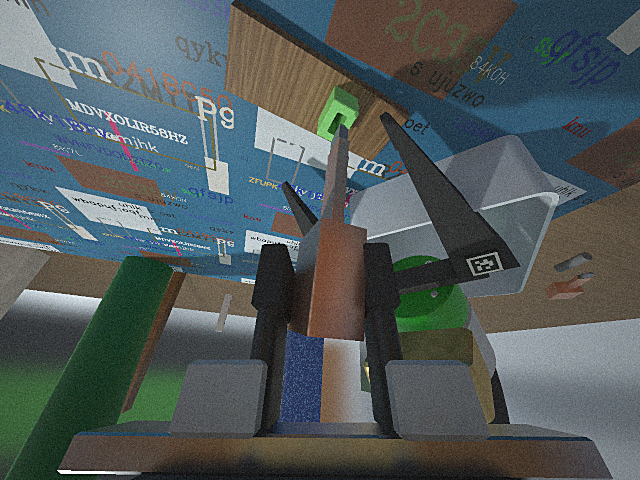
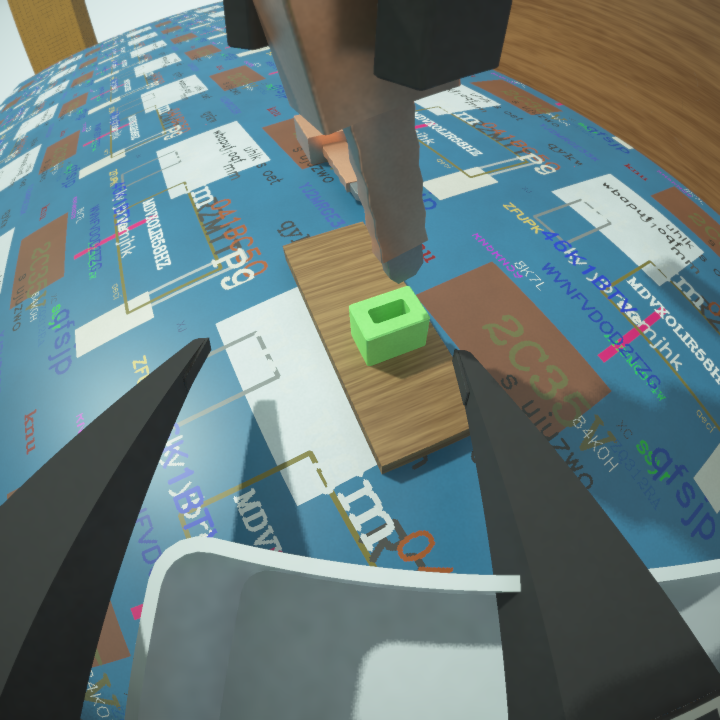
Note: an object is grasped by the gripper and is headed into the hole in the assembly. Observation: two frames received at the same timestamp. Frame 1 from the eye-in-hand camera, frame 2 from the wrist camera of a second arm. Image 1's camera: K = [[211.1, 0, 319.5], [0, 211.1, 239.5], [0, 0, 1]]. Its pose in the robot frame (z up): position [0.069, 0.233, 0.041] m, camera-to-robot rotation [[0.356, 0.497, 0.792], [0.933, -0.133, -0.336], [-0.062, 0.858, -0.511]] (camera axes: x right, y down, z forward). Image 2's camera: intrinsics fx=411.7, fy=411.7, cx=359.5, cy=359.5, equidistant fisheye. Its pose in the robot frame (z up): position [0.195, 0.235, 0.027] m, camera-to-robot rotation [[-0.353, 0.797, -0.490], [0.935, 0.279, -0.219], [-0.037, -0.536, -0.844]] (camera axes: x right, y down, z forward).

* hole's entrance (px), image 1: [336, 124]
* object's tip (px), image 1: [340, 129]
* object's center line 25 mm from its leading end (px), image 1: [335, 174]
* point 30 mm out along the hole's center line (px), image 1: [335, 165]
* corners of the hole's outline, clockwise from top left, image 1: [337, 111], [347, 117], [336, 136], [326, 131]
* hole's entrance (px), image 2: [389, 311]
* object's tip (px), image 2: [405, 276]
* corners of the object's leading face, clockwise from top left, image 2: [393, 278], [411, 269], [416, 274], [398, 284]
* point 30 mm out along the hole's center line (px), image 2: [391, 225]
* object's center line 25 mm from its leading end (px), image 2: [393, 205]
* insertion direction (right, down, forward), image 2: [0.04, 0.54, 0.84]
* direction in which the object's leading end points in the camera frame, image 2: [0.18, 0.44, 0.88]
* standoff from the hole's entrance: 11.0 mm
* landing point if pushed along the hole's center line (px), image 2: [403, 303]
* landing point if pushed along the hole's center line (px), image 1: [340, 115]
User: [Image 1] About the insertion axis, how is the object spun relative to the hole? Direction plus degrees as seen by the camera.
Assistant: CCW 5°
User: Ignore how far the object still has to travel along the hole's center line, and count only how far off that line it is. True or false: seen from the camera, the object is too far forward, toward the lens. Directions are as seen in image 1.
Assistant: True
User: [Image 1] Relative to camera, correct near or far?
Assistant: Far
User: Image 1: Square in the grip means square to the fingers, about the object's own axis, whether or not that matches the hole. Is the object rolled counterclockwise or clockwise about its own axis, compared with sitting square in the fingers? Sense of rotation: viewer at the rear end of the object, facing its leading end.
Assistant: clockwise
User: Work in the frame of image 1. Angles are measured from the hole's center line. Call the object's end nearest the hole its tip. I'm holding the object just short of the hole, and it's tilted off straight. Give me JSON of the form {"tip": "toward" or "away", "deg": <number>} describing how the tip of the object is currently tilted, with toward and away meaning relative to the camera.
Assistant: {"tip": "toward", "deg": 9}
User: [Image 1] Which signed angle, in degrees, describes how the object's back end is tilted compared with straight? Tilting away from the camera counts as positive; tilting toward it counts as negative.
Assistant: +9°
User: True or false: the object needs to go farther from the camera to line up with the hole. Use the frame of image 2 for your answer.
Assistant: False
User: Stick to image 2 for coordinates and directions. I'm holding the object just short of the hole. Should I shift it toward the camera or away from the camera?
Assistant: I should shift it toward the camera.
